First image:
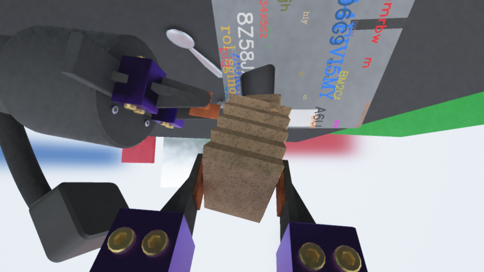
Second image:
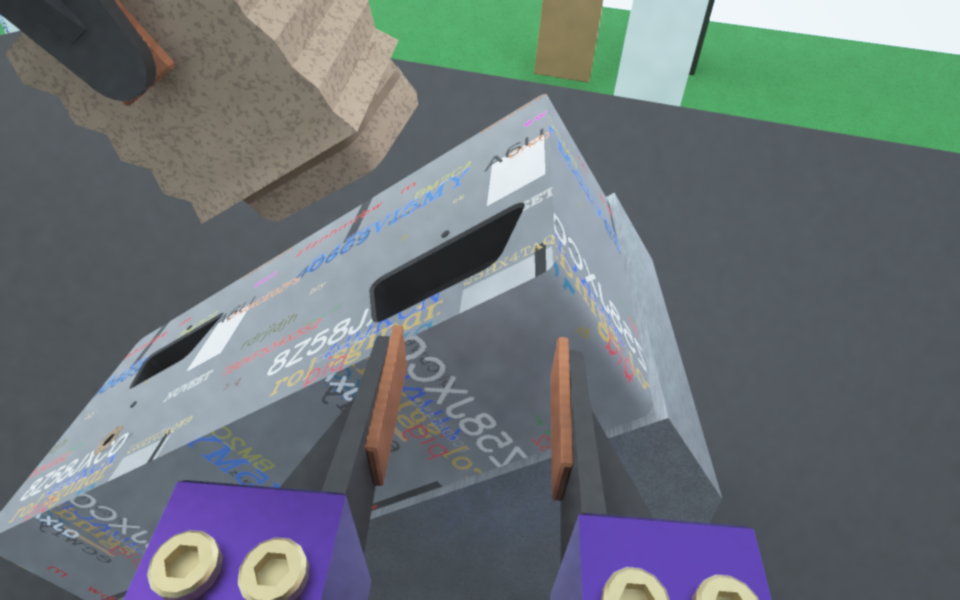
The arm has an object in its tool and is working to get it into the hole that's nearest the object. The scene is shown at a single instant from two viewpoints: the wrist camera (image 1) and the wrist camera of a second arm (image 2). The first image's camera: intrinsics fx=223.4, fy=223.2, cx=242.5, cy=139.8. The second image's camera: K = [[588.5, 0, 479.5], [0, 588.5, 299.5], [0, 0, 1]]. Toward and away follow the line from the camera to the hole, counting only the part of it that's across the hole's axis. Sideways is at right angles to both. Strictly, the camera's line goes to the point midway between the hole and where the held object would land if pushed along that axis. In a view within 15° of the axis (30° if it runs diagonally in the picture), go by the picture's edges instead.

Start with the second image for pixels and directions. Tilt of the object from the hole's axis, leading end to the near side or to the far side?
far side
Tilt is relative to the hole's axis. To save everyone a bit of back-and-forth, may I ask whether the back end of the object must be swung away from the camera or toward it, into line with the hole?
Away
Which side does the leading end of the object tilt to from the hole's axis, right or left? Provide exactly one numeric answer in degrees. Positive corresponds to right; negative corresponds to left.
+4.8
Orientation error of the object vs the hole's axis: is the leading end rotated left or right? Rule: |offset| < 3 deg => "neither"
right
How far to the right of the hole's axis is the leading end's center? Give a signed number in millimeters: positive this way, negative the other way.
-3
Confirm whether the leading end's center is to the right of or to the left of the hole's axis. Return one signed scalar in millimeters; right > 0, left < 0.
-3
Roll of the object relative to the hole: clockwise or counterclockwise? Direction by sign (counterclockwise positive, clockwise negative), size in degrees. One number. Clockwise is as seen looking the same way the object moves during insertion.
-10.1
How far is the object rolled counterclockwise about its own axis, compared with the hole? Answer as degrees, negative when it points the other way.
-10.1
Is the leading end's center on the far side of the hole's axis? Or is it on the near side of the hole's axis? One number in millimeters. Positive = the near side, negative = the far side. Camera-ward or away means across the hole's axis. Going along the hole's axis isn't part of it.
-2
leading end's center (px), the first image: [256, 120]
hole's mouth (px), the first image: [257, 95]
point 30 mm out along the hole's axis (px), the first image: [255, 133]
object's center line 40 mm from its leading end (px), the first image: [235, 194]
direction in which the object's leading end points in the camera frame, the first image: [0.23, -0.70, 0.68]
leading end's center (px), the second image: [334, 169]
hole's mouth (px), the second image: [438, 267]
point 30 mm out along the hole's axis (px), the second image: [331, 135]
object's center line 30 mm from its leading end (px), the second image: [182, 15]
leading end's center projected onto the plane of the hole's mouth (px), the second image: [422, 274]
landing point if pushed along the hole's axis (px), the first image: [258, 90]
